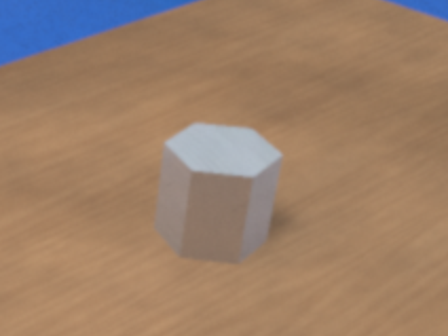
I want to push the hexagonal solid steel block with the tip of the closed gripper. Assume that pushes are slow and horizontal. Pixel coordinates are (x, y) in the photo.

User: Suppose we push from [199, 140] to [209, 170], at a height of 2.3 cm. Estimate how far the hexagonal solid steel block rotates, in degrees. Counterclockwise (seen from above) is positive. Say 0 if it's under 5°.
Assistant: 0
